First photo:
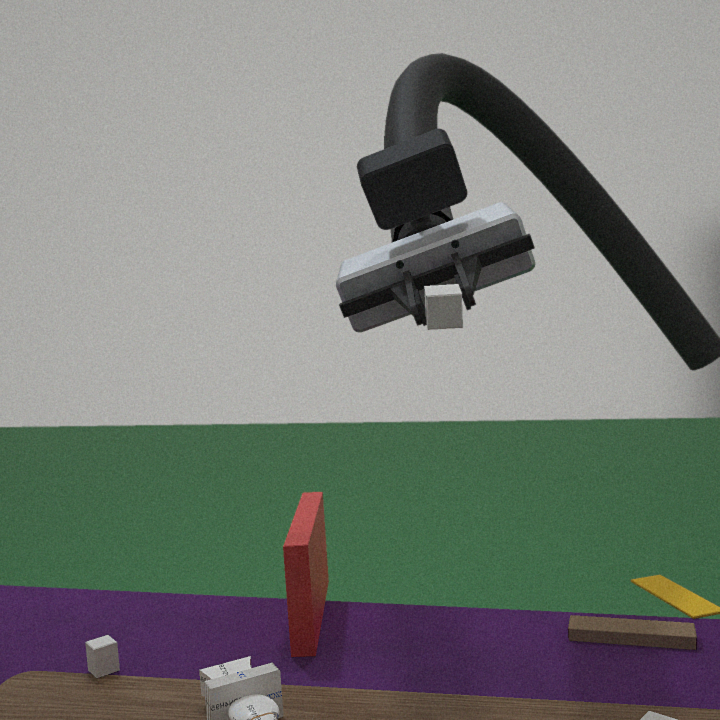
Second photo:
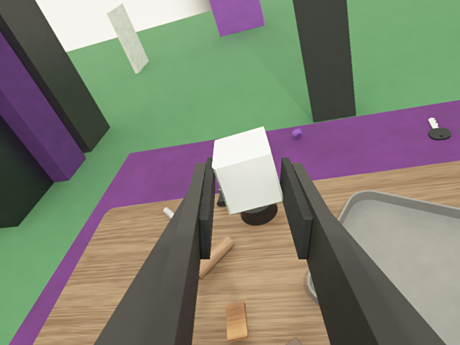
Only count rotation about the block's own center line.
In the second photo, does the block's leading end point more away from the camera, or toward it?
Away

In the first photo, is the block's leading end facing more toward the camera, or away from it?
Toward

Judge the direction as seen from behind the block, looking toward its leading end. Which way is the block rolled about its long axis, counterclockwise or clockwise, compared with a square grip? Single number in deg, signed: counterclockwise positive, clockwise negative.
17
